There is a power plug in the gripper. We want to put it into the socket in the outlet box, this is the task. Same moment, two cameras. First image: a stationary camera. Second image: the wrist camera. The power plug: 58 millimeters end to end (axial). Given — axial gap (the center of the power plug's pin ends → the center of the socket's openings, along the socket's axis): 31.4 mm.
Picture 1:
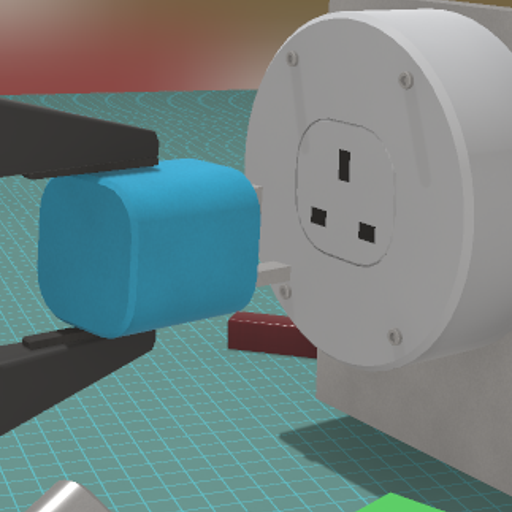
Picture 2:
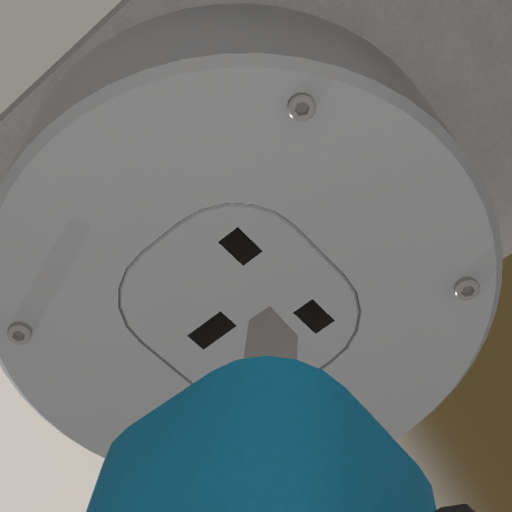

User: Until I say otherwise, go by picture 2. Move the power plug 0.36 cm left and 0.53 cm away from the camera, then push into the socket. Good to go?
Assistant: Not yet. Tilt the power plug's tail end 7 deg right and 6 deg away from the camera, pivoting on its tip. Then make that move, and slide it straight in.
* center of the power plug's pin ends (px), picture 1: [256, 227]
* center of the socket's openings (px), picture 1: [343, 191]
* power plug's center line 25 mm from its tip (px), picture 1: [186, 238]
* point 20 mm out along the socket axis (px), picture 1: [286, 199]
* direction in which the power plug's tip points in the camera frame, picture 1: [0.68, -0.05, 0.73]
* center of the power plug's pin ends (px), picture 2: [271, 406]
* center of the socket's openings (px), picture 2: [240, 309]
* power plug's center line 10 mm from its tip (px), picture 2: [268, 453]
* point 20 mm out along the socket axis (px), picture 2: [246, 382]
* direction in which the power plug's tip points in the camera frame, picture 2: [0.12, -0.37, 0.92]
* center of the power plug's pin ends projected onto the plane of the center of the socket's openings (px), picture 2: [257, 285]
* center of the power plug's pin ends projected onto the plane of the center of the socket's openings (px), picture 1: [347, 214]
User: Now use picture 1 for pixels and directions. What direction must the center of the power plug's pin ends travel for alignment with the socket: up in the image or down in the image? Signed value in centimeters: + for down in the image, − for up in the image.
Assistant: -0.64
